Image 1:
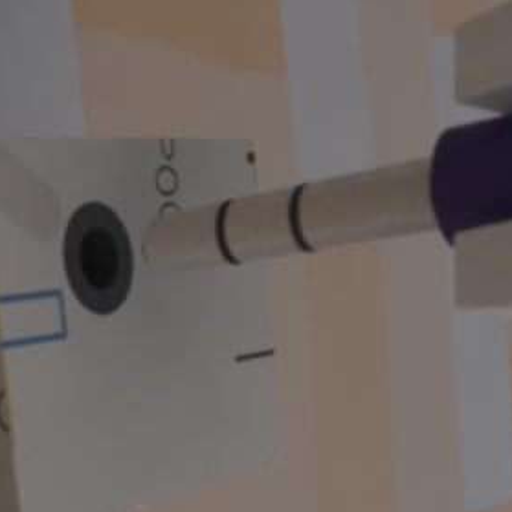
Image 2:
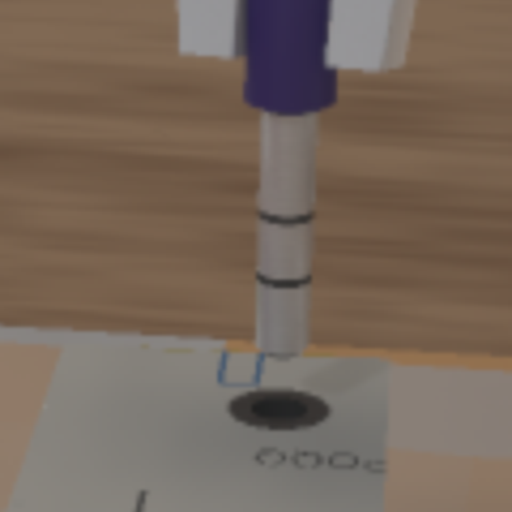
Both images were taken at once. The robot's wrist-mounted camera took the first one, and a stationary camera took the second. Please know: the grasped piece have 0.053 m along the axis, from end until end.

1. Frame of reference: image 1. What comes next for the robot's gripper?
It's lined up and straight, so push it straight in.
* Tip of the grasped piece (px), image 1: (154, 247)
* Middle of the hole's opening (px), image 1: (99, 258)
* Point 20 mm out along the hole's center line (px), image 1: (269, 225)
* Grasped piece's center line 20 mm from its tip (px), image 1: (342, 211)
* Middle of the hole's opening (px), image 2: (279, 409)
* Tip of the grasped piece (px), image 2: (281, 351)
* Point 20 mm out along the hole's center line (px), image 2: (285, 246)
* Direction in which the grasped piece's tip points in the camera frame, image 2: [-0.01, 0.88, 0.48]
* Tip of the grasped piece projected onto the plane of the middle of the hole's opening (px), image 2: (279, 408)
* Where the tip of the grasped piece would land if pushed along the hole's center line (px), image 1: (98, 258)
